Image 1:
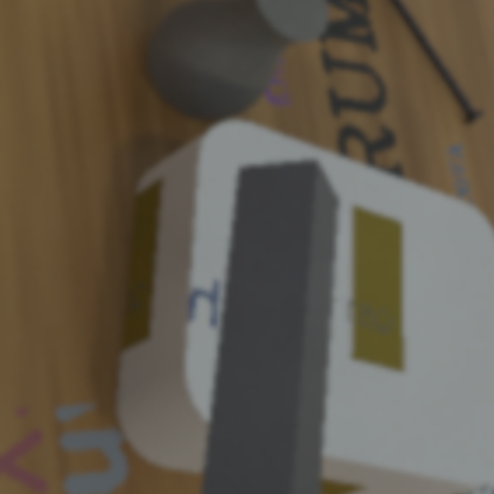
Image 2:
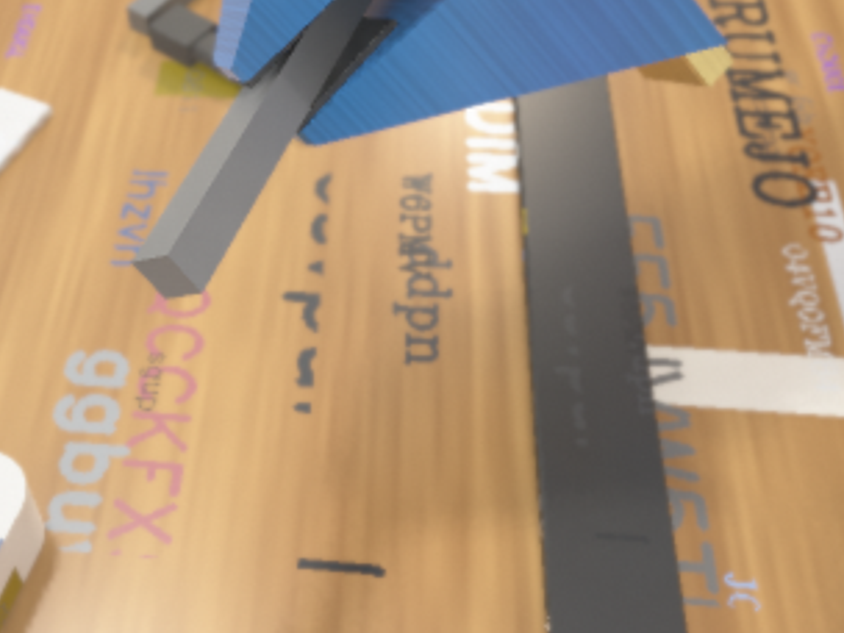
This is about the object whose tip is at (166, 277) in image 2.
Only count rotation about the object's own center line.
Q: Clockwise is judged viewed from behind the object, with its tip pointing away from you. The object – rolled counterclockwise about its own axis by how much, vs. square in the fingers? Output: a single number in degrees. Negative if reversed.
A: 10.3
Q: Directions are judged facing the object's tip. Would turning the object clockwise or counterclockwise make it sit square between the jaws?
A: Counterclockwise
